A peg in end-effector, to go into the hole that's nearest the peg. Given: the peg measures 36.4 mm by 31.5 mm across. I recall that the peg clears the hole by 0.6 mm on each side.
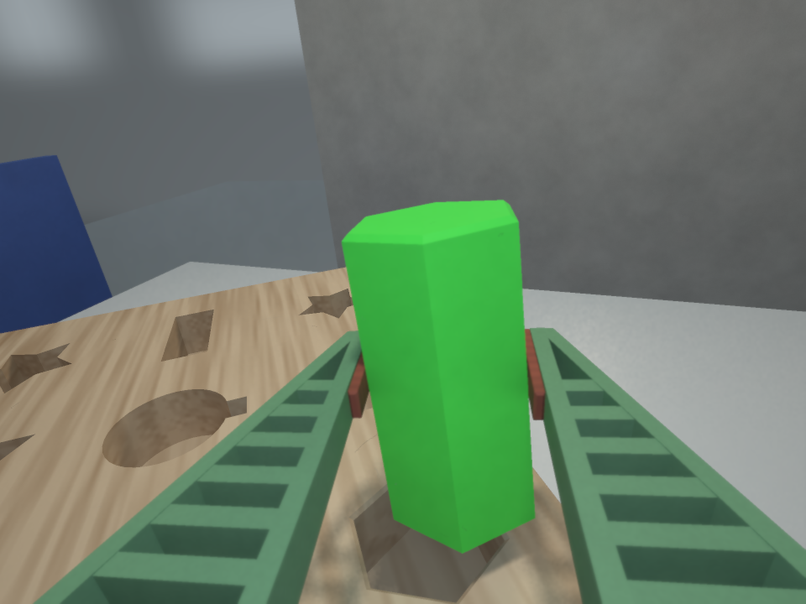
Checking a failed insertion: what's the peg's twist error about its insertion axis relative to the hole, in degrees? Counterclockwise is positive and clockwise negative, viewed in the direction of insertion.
-24°

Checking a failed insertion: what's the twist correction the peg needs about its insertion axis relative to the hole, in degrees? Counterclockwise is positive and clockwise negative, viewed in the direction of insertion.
24°

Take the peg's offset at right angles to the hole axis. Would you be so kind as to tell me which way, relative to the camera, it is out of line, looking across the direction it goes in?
Away from the camera

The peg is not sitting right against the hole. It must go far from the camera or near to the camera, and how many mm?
Near to the camera, by 3.0 mm.

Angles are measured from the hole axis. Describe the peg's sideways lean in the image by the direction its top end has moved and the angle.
Left, 3°

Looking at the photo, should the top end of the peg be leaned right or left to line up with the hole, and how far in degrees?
Right, 3°

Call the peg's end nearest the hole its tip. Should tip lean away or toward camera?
away

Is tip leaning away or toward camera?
toward

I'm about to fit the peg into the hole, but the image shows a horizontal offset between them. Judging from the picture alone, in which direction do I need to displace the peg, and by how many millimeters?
Left, 9.8 mm.
